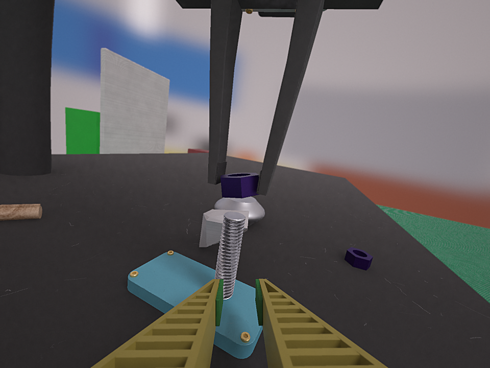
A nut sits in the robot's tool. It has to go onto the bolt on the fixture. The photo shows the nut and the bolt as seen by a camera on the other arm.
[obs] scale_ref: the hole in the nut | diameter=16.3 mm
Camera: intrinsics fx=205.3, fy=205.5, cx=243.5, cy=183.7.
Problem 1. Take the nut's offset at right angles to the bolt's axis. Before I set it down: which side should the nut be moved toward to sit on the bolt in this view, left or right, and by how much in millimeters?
Left, 1.4 millimeters

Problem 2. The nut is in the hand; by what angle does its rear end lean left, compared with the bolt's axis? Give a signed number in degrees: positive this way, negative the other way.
12

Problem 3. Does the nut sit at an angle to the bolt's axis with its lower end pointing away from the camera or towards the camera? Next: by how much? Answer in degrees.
Towards, 3°

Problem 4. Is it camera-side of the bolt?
No.

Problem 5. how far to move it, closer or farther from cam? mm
closer, 5.1 mm
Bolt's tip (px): (234, 215)
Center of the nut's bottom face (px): (240, 193)
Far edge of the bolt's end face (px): (235, 212)
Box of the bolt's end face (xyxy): [224, 211, 245, 219]
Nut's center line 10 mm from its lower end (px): (239, 180)
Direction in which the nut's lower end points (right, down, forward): [0.06, 0.99, 0.16]
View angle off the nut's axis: 78°
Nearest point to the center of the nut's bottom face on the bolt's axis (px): (237, 195)
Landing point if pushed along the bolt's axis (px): (237, 213)
